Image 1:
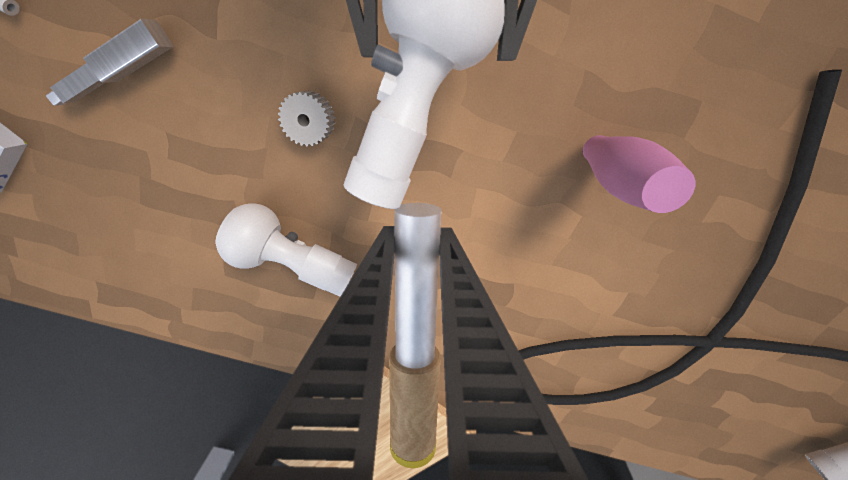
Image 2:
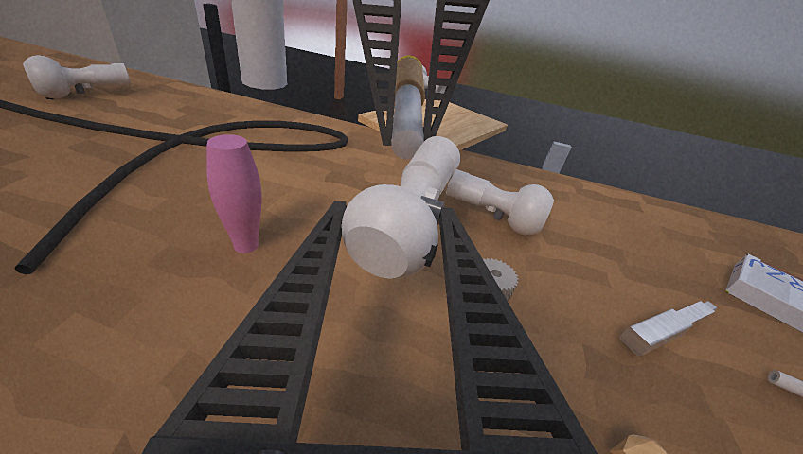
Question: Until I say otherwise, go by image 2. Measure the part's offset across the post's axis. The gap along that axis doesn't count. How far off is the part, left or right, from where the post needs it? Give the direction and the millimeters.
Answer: 15 mm right

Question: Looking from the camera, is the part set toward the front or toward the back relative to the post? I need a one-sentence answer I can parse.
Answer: It is set toward the back.

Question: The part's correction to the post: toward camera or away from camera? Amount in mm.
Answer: Toward camera, 5 mm.

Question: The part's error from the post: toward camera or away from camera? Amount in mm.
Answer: Away from camera, 5 mm.

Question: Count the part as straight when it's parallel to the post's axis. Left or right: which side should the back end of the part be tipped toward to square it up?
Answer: Right
